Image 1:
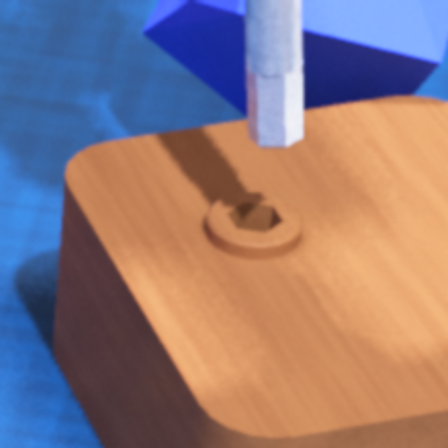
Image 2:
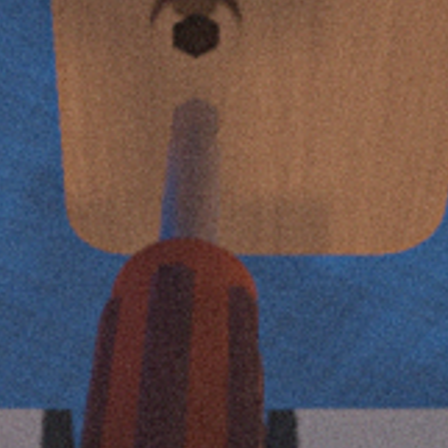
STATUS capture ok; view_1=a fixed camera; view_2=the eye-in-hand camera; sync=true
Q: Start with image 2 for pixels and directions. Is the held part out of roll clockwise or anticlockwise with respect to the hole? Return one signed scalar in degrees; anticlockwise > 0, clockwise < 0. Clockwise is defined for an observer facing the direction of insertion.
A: 0

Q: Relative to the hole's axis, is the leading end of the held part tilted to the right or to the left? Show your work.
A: Leading end at (195, 119)
50 mm back along its center line: (183, 310)
If it were straight, that would be at (201, 392)
The difference has a component of 15.3 px to the left
At about 9.24 px/mm, that's 15.3 / 9.24 = 1.7 mm
Its tail end leans asin(1.7 / 50) = 2° that way, so its leading end points to the right
So: Right

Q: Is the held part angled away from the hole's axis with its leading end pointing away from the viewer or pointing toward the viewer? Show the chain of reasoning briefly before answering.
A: Leading end at (195, 119)
50 mm back along its center line: (183, 310)
If it were straight, that would be at (201, 392)
The difference has a component of 73.7 px toward the viewer
At about 6.51 px/mm, that's 73.7 / 6.51 = 11.3 mm
Its tail end leans asin(11.3 / 50) = 13° that way, so its leading end points away from the viewer
So: Away

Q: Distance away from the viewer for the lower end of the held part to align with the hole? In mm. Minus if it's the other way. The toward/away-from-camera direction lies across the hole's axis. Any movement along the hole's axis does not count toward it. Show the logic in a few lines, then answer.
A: Image 2: leading end at (195, 119), hole at (196, 35)
Image 1: leading end at (275, 140), hole at (255, 217)
Let g be the gap along the axis, d the offset away from image 2's camera, and s the offset to the right in image 2
s ≈ -0.3 mm
In image 2 it looks 10.7 mm out along the axis: 0.54 g + 0.84 d = 10.7
In image 1 it looks 9.9 mm out along the axis: 0.83 g - 0.5 d + 0.25 s = 9.9
Solving: g = 14.2 mm, d = 3.6 mm
So: -3.6
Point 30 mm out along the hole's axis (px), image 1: (279, 16)
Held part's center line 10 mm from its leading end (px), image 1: (274, 65)
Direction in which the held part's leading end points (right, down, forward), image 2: [0.04, -0.60, 0.80]
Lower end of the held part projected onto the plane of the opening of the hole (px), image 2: (194, 58)
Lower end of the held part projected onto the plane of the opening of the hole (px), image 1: (264, 232)

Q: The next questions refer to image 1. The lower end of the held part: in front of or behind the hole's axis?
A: In front

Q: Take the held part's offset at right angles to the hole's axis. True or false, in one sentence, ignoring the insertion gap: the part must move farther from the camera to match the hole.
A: True, it must move farther from the camera.
